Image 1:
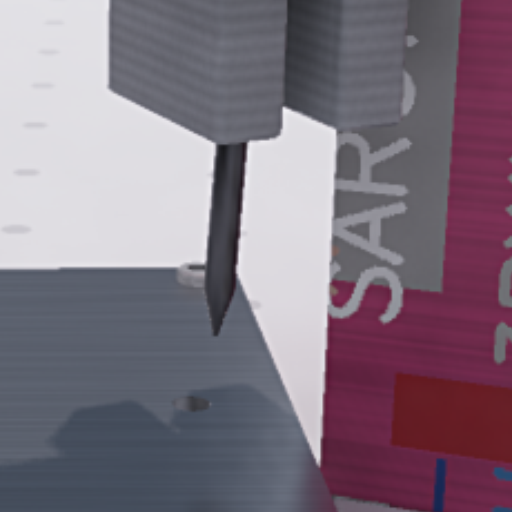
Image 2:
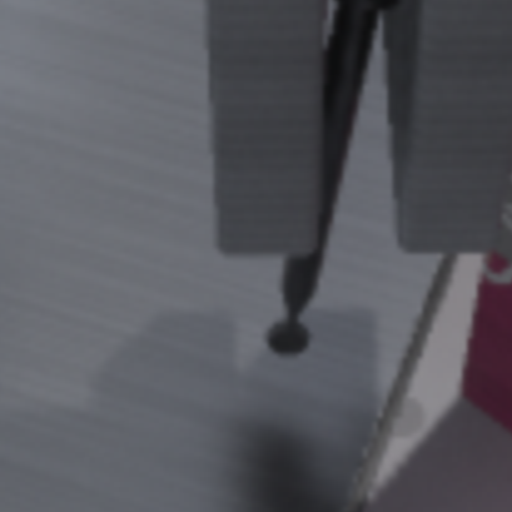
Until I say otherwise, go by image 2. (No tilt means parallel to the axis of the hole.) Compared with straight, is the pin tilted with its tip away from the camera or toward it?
It's tilted with its tip toward the camera.
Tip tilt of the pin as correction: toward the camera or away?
As correction, the tip should be tilted 9° away from the camera.
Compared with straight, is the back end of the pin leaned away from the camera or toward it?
Away from the camera
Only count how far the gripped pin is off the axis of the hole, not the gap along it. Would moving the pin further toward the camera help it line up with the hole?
No
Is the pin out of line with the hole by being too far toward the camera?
Yes
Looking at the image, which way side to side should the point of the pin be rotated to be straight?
Right
